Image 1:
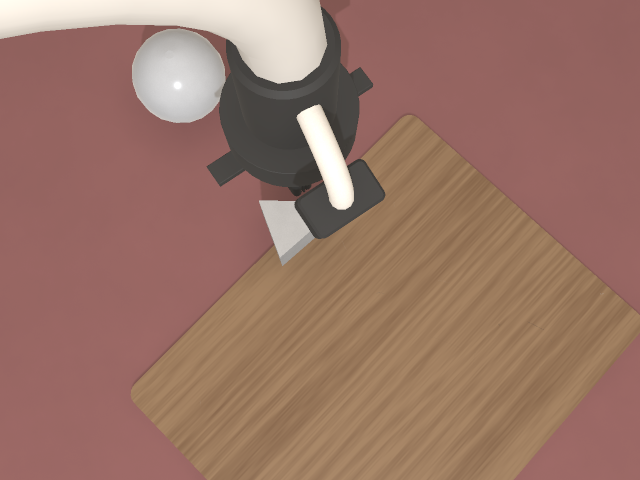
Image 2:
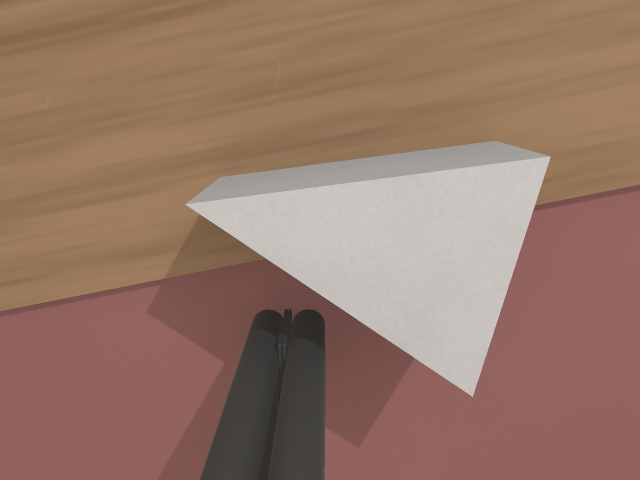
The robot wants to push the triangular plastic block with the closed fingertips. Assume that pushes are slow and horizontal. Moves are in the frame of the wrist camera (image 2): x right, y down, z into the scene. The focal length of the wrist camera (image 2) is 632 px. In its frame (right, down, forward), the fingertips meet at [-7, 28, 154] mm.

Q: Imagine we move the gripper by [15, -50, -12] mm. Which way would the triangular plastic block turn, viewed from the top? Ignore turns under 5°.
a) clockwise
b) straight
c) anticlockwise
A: a

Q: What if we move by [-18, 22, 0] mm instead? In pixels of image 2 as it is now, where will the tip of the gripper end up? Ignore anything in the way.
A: [216, 446]
